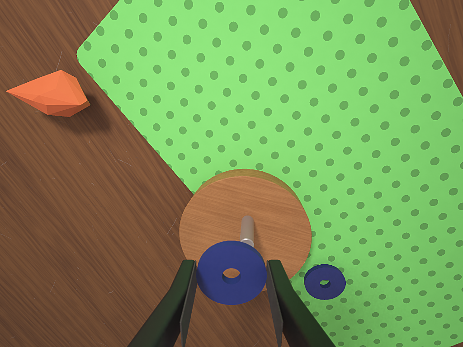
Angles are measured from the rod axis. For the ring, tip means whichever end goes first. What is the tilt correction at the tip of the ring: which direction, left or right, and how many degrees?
Right, 5.1°
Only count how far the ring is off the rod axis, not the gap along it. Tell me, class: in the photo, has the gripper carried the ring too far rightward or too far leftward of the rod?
It has carried it too far leftward.
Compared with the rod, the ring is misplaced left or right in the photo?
Left
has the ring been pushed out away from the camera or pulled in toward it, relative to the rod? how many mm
pulled in toward the camera, 1.3 mm
